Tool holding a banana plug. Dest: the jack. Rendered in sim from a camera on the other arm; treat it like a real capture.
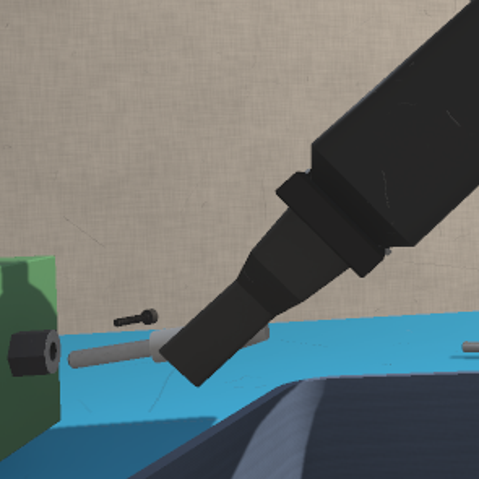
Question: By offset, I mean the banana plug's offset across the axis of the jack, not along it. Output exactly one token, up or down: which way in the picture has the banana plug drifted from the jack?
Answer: down
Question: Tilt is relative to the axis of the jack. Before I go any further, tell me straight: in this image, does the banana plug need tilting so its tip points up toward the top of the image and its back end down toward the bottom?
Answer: Yes
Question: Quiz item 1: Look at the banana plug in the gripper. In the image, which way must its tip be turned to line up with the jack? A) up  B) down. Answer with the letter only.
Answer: A
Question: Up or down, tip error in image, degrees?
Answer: Down 6°
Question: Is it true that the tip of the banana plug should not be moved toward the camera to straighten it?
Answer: No
